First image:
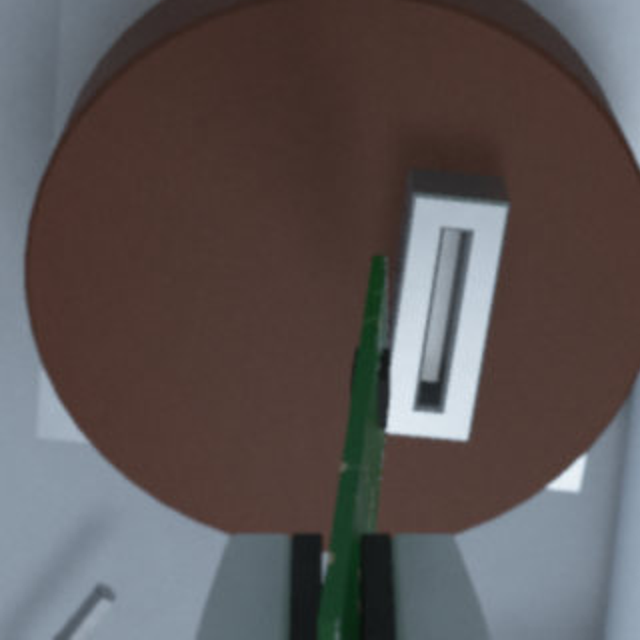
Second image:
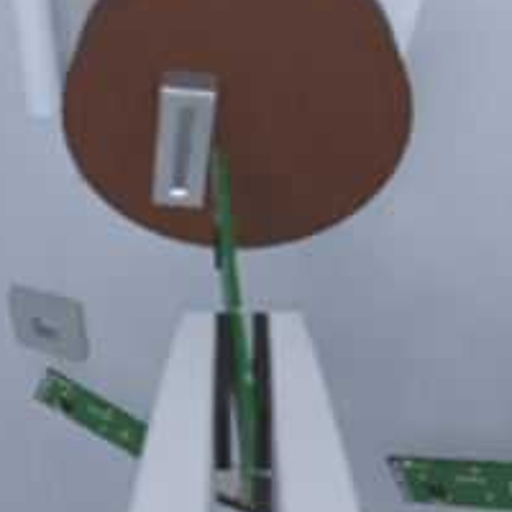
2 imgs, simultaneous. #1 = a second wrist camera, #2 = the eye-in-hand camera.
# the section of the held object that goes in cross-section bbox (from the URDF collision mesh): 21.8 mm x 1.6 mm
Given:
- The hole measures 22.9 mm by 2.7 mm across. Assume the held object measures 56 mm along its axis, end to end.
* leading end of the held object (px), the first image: [379, 345]
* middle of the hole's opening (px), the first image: [442, 322]
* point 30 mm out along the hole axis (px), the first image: [466, 487]
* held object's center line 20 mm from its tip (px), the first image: [365, 454]
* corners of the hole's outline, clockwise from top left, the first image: [445, 231], [469, 233], [440, 410], [417, 407]
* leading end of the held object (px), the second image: [218, 187]
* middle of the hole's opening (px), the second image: [182, 152]
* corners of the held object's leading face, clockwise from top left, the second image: [213, 146], [221, 145], [222, 225], [215, 226]
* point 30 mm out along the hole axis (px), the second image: [173, 265]
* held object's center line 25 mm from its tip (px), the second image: [229, 289]
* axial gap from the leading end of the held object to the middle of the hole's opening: 0.0084 m
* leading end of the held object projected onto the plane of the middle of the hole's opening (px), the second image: [218, 159]
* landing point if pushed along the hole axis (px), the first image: [376, 306]
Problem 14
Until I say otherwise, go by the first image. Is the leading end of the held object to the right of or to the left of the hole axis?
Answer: left
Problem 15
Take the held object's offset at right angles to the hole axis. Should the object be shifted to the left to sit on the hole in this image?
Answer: No
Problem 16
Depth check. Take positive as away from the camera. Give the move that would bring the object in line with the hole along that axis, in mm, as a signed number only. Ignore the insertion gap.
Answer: +2.9
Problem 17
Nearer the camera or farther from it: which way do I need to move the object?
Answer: Farther from it.
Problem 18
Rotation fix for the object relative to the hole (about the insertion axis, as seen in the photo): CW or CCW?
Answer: CW
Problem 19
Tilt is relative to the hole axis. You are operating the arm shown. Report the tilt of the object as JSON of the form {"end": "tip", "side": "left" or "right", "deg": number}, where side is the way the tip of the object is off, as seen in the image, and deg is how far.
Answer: {"end": "tip", "side": "right", "deg": 5}
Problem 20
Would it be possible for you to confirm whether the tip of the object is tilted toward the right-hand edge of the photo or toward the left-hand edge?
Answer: It is tilted toward the right-hand edge.
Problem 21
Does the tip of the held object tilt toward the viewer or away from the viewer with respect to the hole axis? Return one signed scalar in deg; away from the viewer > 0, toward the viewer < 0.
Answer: +1
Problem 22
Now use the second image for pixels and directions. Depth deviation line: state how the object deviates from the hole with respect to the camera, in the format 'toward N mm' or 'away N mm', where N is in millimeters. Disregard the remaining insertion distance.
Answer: away 1.6 mm
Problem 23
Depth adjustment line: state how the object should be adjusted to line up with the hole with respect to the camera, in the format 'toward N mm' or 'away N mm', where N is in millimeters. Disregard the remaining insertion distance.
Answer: toward 1.6 mm
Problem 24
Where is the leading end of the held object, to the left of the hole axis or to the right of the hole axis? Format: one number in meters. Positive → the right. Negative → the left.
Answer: +0.0076
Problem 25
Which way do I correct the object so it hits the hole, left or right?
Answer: left
